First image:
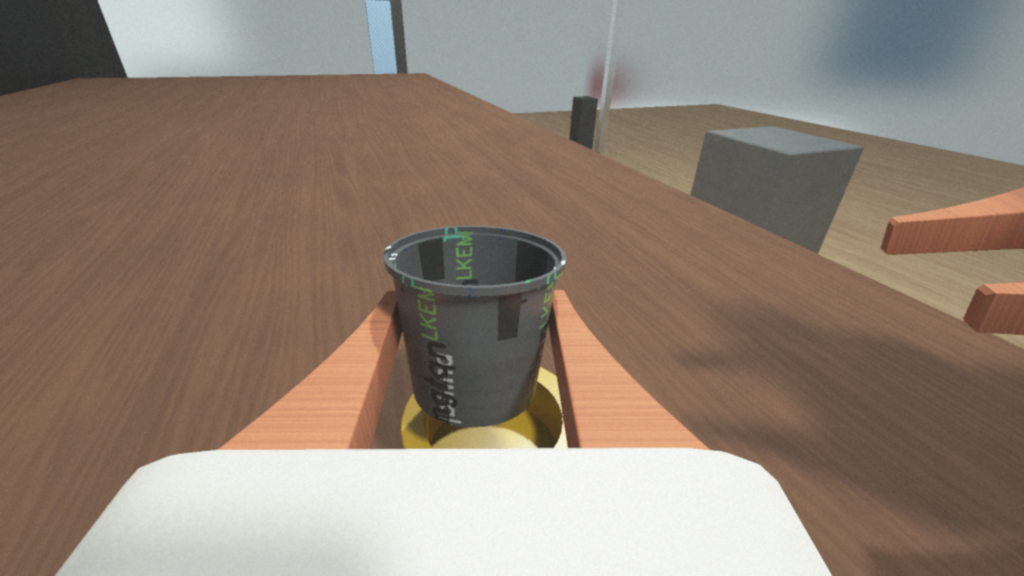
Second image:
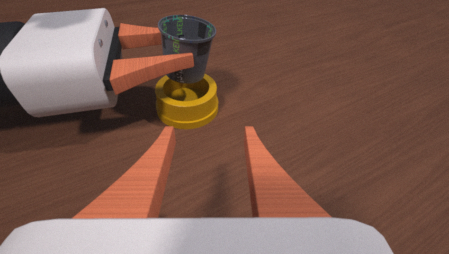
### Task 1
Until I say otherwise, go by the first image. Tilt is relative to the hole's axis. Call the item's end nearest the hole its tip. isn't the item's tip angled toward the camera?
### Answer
yes
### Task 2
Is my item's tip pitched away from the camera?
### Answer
No.
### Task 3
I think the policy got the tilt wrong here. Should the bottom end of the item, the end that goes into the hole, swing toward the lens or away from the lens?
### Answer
away
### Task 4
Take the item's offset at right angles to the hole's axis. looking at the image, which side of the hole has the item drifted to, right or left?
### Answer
left
